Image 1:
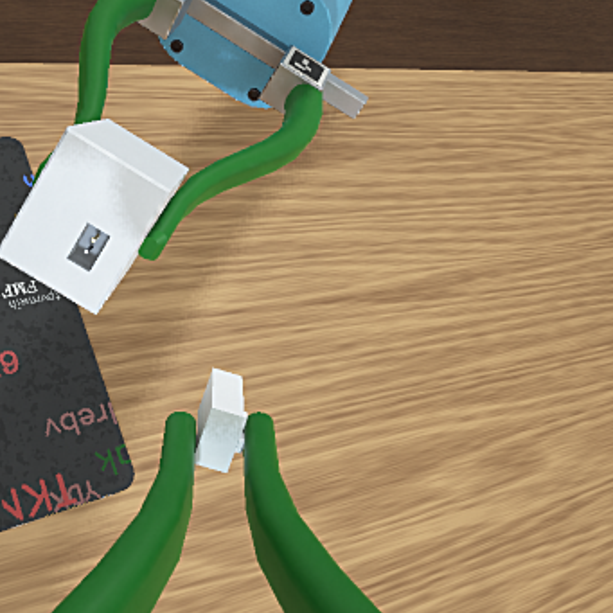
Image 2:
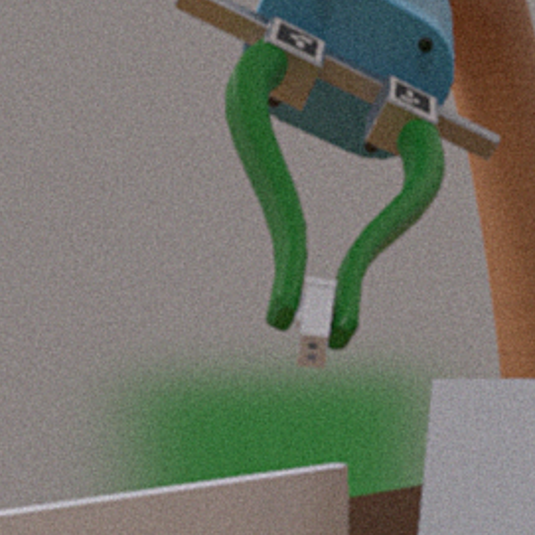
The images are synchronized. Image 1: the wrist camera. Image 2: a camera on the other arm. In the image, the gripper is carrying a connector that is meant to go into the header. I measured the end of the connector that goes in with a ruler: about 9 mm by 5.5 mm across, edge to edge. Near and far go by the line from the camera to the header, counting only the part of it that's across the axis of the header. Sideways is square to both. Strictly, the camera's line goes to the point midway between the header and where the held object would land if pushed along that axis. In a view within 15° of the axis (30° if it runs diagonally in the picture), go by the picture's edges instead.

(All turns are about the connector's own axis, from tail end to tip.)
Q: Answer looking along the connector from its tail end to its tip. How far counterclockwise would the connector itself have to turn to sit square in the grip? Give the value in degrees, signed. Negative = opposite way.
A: 18
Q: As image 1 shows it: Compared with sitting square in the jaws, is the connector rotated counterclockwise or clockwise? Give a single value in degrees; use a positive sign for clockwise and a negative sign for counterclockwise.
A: 18
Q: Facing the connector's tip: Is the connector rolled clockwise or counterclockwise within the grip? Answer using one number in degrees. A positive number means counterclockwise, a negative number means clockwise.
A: 18
